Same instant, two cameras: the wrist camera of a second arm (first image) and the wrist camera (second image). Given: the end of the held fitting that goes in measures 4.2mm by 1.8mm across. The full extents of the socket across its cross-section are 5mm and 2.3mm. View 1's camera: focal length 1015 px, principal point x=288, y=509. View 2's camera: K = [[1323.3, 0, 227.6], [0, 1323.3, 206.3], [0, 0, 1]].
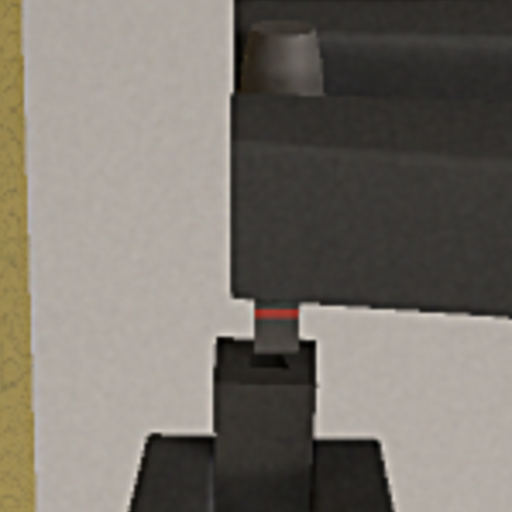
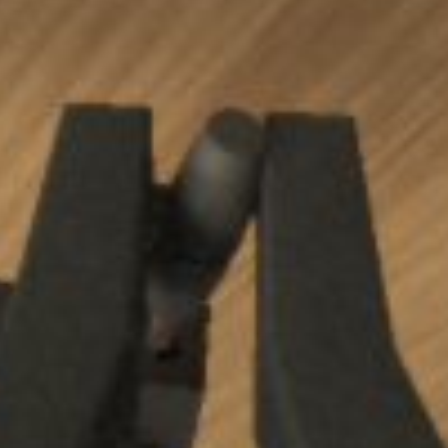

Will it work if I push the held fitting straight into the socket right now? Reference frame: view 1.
Not yet. Tilt the held fitting's rear end 7° toward the viewer, pivoting on its leading end. Move the held fitting 1.0 mm to the left and 1.1 mm away from the viewer. Then guide it straight in.
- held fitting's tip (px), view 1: x=275, y=347
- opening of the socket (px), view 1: x=265, y=360
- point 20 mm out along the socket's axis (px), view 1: x=269, y=172
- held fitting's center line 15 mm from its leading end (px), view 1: x=279, y=196
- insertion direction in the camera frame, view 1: [-0.03, 0.70, 0.72]
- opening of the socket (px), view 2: x=169, y=342
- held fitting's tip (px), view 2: x=159, y=335
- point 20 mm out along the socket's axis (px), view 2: x=191, y=209
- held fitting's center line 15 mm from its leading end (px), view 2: x=196, y=238
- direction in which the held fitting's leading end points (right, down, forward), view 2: [-0.25, 0.63, 0.74]
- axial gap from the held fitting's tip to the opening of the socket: 2.4 mm
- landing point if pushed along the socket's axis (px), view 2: x=157, y=349
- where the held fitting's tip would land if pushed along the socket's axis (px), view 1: x=275, y=368

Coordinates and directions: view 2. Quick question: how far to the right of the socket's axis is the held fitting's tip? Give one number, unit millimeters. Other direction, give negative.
-1.0

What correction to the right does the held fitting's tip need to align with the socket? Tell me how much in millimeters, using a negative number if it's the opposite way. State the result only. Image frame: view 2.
1.0

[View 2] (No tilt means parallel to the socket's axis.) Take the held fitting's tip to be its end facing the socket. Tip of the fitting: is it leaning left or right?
Left.
